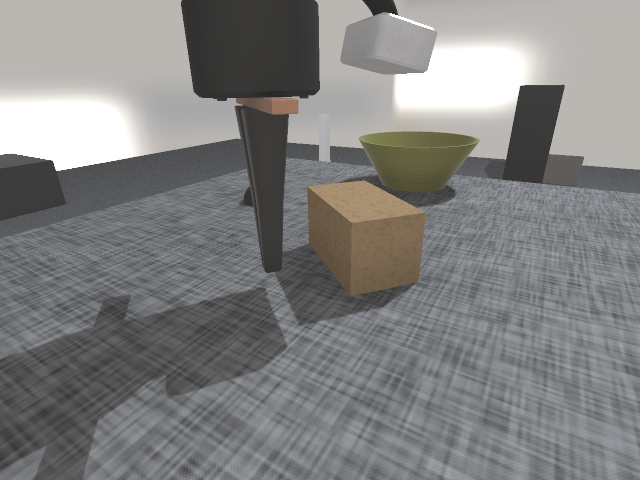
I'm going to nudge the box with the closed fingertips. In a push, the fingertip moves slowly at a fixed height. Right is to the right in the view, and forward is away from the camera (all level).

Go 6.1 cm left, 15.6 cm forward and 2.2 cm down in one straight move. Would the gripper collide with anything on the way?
Yes
